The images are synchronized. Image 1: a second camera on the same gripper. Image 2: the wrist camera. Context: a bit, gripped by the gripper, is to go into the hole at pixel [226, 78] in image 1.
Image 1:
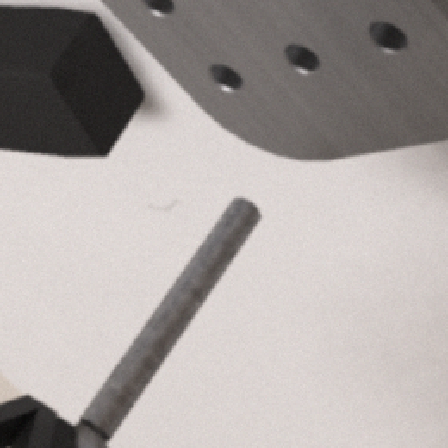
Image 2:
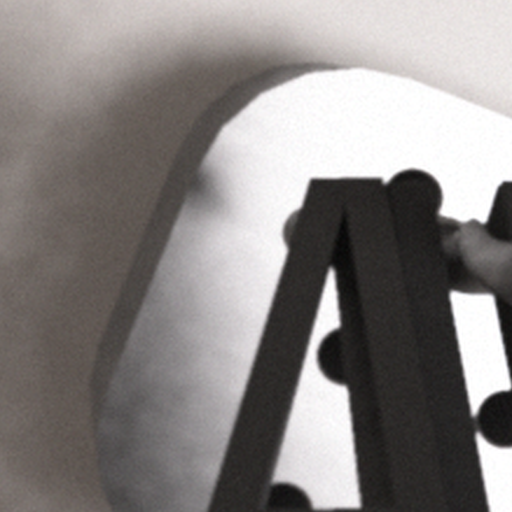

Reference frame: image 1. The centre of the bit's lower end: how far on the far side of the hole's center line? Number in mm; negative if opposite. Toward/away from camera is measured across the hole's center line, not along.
0

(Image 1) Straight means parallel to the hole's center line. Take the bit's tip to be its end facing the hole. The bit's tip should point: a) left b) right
a

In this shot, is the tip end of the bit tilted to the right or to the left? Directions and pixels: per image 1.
It's tilted to the right.

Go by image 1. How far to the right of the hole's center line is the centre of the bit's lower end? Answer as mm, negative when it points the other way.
+9

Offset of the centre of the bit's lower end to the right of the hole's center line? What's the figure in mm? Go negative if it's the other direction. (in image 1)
+9

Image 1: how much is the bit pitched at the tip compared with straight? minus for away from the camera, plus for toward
+4.5°

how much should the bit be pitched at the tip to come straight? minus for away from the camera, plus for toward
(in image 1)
-4.5°
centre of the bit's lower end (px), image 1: (248, 206)
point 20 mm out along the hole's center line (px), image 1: (135, 226)
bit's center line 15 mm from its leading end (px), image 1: (166, 325)
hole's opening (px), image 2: (412, 198)
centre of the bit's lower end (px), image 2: (309, 233)
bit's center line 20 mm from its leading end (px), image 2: (401, 246)
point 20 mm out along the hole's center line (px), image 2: (488, 236)
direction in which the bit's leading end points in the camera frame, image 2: [-0.06, 0.04, 1.00]
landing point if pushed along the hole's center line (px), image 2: (282, 211)
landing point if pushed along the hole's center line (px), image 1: (295, 121)

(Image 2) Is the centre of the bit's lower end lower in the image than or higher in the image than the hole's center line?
lower

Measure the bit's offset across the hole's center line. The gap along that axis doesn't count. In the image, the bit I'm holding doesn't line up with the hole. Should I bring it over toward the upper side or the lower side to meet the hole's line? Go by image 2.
upper
